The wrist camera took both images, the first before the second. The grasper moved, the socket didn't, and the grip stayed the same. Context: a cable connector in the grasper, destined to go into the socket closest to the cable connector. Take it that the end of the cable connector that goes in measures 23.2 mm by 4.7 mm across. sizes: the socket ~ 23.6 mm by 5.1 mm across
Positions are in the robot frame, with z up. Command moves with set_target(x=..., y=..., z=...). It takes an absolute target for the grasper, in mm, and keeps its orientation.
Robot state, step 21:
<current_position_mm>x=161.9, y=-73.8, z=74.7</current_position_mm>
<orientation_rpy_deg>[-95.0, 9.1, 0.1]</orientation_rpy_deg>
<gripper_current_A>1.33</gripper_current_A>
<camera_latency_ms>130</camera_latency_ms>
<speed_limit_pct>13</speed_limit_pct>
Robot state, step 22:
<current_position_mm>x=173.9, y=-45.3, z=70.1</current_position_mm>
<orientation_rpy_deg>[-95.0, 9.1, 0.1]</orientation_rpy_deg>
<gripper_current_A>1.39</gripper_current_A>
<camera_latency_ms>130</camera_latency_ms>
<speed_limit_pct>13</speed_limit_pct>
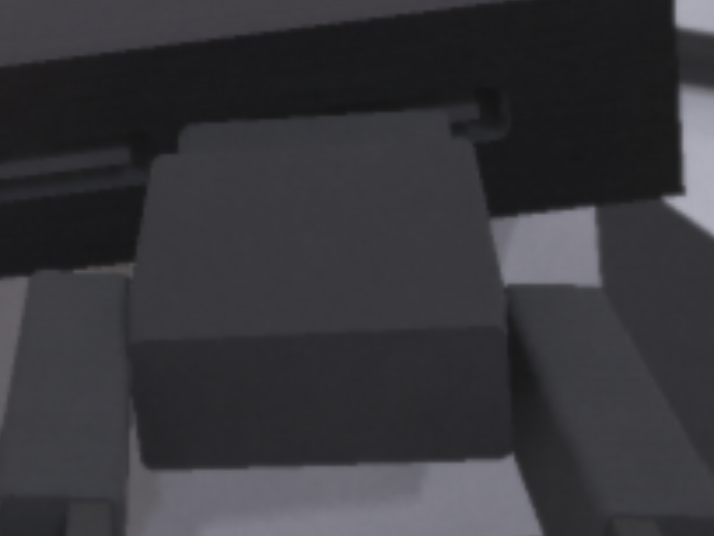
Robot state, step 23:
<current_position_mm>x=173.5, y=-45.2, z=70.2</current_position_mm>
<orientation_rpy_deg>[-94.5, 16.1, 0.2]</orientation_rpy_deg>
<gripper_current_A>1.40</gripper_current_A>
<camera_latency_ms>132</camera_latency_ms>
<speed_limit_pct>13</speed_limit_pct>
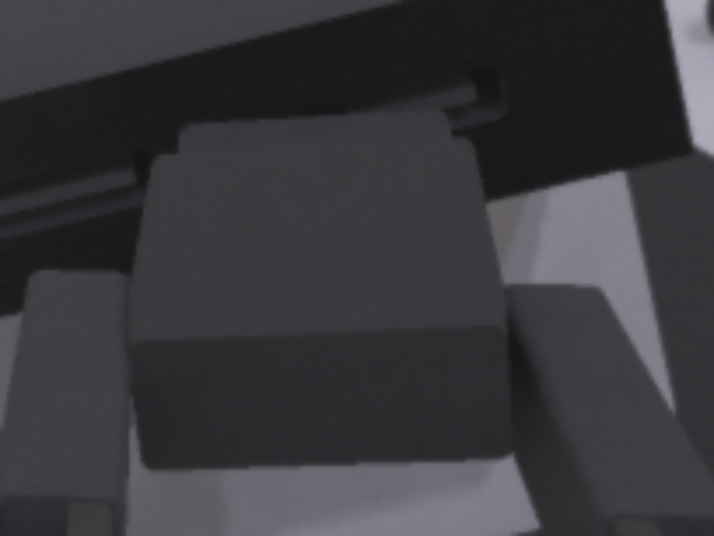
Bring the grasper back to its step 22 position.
set_target(x=173.9, y=-45.3, z=70.1)
